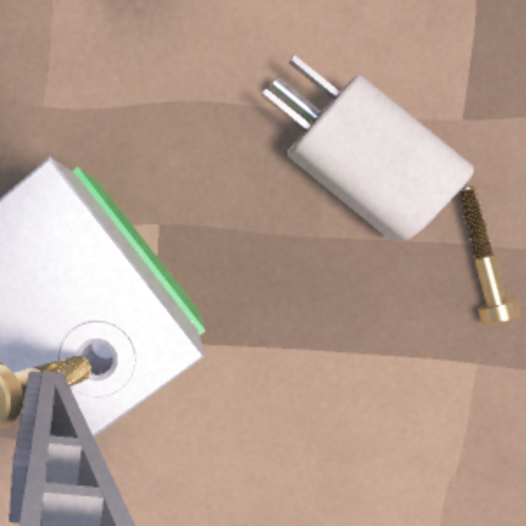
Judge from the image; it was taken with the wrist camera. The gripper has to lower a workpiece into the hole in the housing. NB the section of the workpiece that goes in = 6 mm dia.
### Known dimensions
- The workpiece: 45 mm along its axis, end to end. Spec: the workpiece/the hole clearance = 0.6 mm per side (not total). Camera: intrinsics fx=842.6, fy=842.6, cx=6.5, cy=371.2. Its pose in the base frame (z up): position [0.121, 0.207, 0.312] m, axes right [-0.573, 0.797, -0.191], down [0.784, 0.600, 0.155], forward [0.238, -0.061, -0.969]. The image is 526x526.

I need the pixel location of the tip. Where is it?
[78, 369]
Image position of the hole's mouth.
[96, 359]
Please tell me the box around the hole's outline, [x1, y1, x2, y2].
[80, 343, 112, 375]
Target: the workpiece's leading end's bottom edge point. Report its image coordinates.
[78, 382]
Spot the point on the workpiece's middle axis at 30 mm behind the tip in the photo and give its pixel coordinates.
[18, 388]
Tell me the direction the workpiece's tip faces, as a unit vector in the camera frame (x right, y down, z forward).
[0.44, -0.12, 0.89]
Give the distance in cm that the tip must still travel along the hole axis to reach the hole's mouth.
Hard to tell when looking along the axis: roughly 0.00 to 1.30 cm. A look from the side would settle it.
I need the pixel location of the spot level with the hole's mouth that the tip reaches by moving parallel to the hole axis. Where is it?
[82, 364]
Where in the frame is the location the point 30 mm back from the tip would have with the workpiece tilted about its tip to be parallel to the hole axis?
[60, 394]
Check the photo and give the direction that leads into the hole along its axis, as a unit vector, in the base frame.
[0.00, 0.00, -1.00]
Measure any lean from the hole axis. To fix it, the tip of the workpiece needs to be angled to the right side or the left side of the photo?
It needs to be angled to the left side.
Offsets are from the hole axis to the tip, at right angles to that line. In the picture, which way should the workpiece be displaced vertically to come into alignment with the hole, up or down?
Up
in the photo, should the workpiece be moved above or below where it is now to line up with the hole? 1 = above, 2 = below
1
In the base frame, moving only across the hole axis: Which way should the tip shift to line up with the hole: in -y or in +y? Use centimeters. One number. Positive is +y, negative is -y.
+0.19
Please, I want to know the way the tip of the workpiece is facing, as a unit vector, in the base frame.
[-0.14, 0.23, -0.96]
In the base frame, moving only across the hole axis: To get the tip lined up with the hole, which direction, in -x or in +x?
-x
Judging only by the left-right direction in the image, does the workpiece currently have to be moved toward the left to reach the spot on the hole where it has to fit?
No
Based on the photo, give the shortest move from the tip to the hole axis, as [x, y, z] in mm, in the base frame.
[-2.9, 1.9, 0.0]
